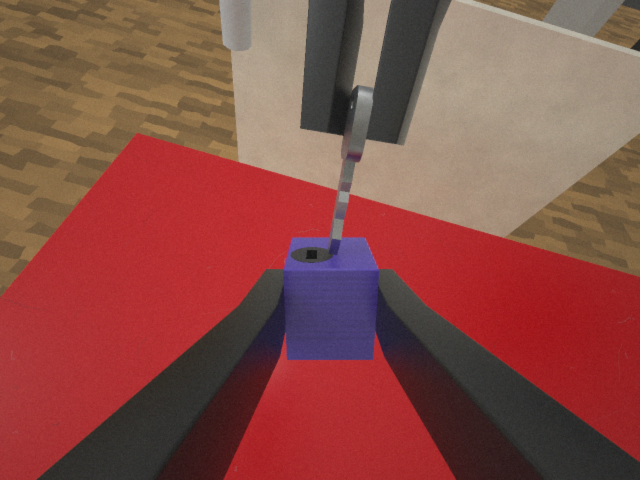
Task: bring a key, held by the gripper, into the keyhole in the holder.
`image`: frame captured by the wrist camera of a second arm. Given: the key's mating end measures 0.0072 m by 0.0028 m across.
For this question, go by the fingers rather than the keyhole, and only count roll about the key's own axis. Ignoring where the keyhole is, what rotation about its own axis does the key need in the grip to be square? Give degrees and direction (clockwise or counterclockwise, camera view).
24° clockwise
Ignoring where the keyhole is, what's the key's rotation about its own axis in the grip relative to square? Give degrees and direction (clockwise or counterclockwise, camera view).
24° counterclockwise
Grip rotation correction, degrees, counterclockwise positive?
-24°
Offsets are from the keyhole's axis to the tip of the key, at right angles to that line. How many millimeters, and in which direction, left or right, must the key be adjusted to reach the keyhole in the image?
6 mm, left
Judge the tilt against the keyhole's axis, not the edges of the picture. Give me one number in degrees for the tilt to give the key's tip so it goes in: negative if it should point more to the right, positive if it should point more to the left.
-9°
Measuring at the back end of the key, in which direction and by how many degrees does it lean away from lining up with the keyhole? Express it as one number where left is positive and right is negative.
-9°
